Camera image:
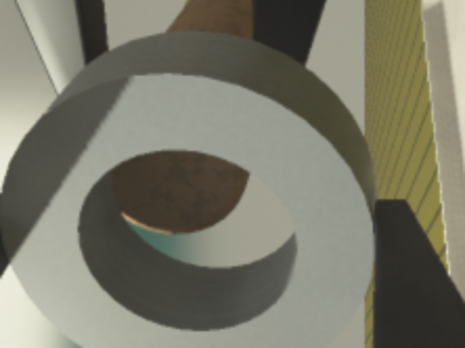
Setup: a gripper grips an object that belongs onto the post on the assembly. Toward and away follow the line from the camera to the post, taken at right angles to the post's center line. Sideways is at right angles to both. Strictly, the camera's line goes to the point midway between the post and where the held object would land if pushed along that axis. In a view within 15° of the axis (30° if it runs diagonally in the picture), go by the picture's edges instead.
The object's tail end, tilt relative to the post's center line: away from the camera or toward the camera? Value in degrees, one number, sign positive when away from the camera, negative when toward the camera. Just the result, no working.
1
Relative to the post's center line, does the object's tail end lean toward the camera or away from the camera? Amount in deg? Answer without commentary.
away, 1 degree
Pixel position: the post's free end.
[164, 172]
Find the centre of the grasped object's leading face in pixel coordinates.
[209, 187]
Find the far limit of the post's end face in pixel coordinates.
[140, 223]
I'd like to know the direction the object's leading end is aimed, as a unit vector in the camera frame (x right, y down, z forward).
[0.02, -0.47, 0.88]
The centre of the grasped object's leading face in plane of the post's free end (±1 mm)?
no
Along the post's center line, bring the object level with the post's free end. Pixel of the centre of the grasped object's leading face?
[214, 174]
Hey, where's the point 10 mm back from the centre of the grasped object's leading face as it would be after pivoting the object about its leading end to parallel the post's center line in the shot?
[194, 224]
